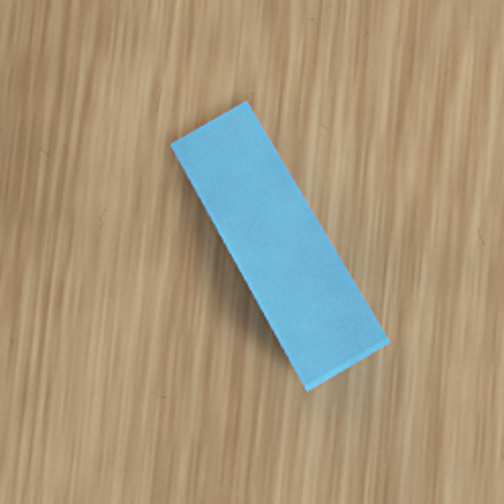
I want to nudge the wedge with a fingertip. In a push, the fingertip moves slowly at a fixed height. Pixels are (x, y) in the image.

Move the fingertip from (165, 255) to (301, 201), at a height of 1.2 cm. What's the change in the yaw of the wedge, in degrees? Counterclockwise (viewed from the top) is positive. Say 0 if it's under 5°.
-44
